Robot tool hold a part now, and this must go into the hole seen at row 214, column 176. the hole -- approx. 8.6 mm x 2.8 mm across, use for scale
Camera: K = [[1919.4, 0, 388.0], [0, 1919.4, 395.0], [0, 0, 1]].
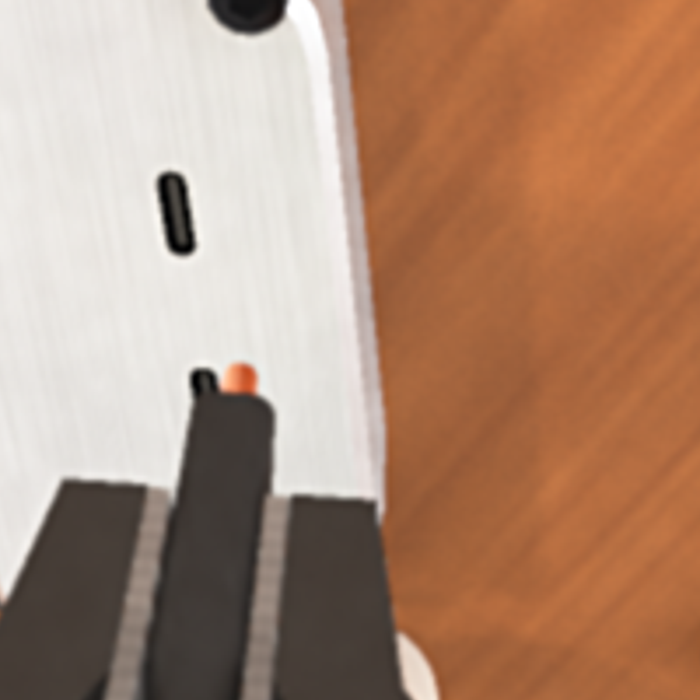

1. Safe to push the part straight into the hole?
Not yet. Roll the part 9° counterclockwise, as seen from its back end. Shift the part 8 mm left and 2 mm to the far side. Then guide it straight in.
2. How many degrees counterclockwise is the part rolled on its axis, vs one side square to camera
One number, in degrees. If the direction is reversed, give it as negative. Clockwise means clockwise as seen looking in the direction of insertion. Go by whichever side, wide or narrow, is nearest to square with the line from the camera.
5
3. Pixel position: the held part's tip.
(240, 407)
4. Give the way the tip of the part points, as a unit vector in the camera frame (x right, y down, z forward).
[0.02, -0.57, 0.82]
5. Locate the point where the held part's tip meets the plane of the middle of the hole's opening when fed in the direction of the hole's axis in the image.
(269, 208)
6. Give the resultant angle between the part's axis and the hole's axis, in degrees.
0°
